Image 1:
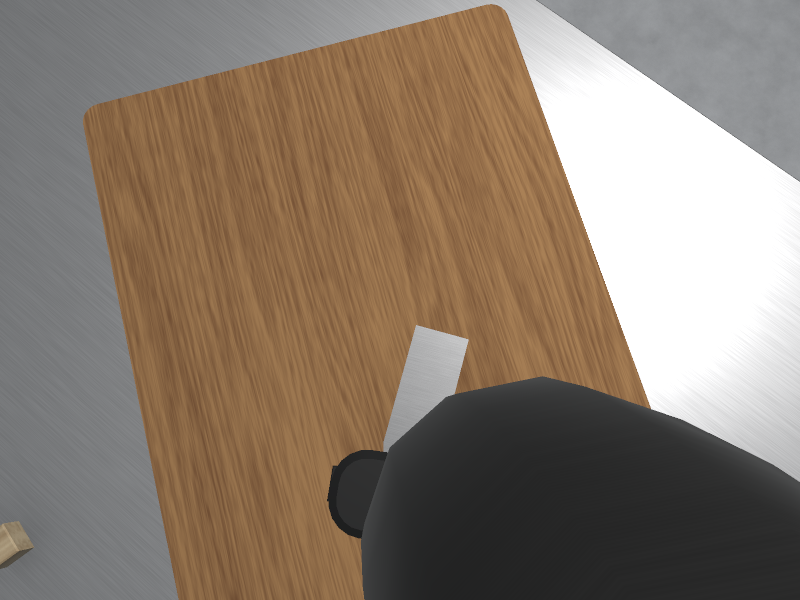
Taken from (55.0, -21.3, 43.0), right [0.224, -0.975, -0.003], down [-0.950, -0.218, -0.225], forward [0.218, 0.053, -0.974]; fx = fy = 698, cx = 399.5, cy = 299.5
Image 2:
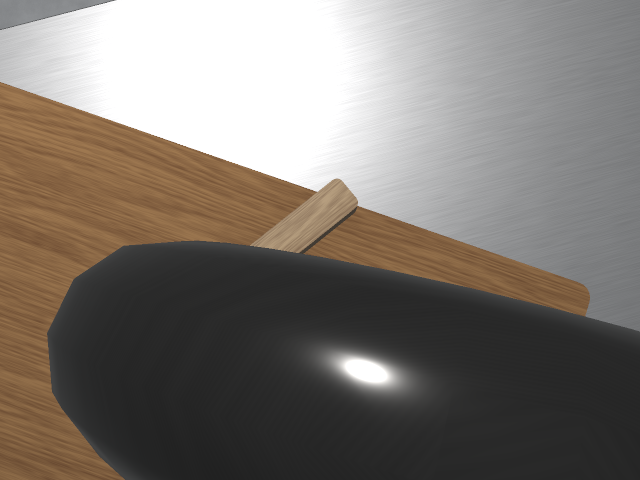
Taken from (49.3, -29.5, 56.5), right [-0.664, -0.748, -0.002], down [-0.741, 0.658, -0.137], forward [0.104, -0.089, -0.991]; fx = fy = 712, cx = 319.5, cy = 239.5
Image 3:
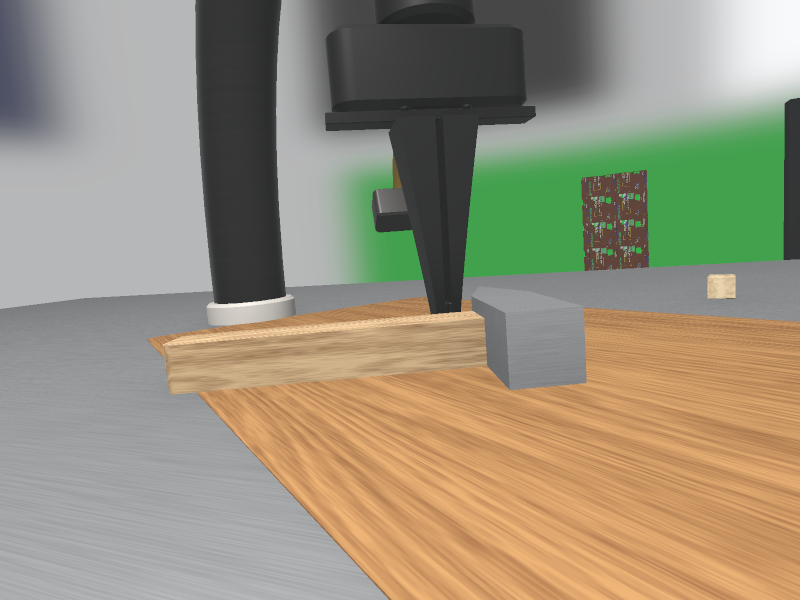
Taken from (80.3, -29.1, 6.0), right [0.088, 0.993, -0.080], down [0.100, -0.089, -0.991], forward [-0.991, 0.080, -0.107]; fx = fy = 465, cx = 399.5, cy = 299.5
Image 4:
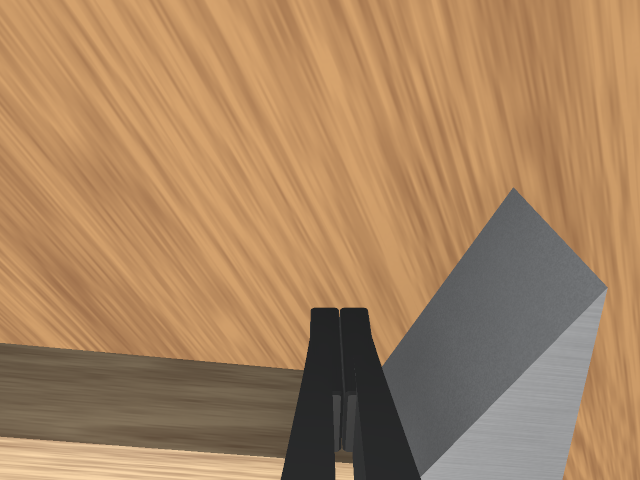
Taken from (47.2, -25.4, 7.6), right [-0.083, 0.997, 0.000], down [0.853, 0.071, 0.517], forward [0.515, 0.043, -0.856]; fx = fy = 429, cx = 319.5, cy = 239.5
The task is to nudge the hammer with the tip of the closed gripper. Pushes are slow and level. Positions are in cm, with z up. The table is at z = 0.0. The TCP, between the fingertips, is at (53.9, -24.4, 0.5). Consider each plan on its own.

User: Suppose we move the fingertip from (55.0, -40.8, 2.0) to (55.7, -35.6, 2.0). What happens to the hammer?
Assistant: It slides along with almost no turn.

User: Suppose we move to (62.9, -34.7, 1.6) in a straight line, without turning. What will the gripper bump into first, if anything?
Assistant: The hammer

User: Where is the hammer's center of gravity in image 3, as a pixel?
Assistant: (497, 329)
